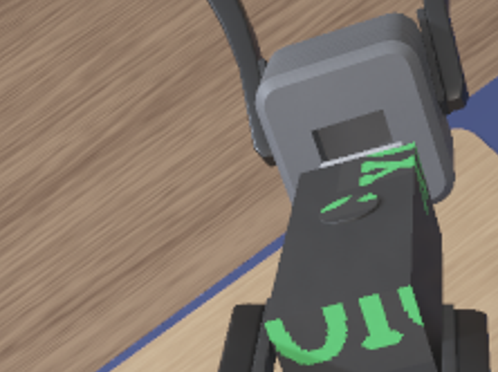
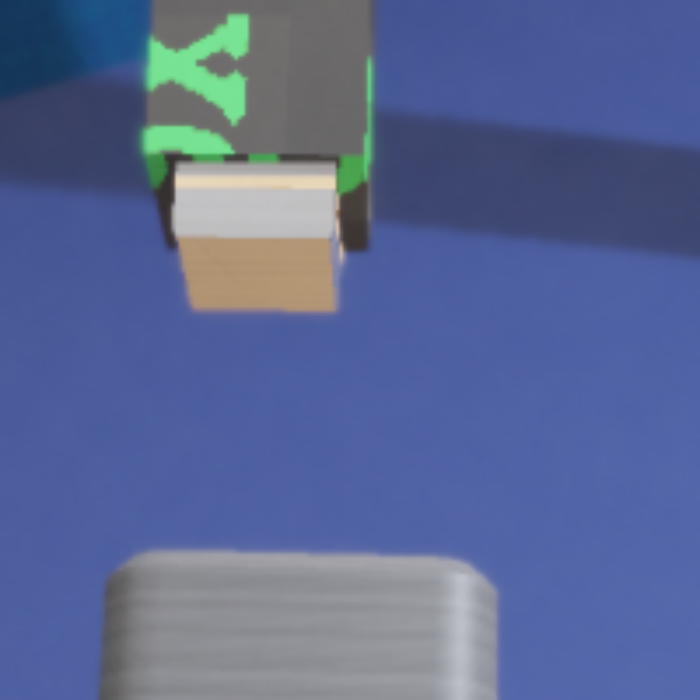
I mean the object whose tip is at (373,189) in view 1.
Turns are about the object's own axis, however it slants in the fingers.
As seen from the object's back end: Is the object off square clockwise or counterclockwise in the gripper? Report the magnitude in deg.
counterclockwise, 17 degrees

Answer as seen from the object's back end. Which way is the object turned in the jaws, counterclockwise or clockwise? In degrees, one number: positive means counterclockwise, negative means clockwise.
17

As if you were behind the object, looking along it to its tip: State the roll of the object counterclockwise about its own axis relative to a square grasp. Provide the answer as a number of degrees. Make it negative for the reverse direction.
17

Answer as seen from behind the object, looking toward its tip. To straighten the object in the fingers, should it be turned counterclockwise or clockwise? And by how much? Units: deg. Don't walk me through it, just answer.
clockwise, 17 degrees
